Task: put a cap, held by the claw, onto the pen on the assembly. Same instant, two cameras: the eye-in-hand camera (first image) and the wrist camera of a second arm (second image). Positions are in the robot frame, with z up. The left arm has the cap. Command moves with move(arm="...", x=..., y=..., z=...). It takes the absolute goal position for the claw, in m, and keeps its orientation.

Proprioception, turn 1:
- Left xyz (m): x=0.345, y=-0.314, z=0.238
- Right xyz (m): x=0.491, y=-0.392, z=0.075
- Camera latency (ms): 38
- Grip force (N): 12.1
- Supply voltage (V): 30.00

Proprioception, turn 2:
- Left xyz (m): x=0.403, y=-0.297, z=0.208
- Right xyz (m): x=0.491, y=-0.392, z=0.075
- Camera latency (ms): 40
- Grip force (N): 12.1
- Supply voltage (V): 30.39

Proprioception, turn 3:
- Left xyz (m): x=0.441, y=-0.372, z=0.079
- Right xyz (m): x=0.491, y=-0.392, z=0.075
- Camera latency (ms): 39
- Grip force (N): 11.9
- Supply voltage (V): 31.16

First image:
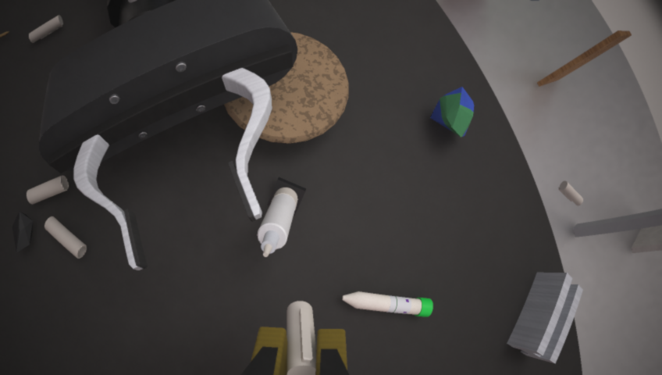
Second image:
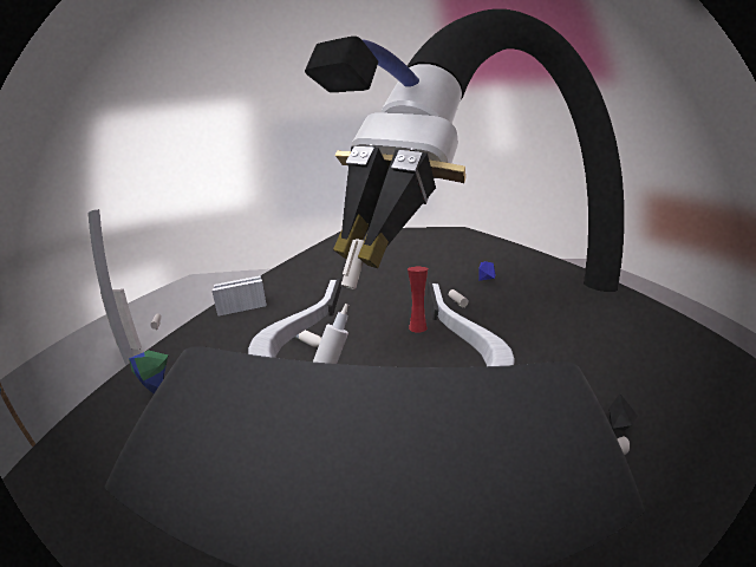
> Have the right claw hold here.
move(arm="right", x=0.491, y=-0.392, z=0.075)
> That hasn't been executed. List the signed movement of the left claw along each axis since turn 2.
x=0.038, y=-0.075, z=-0.129
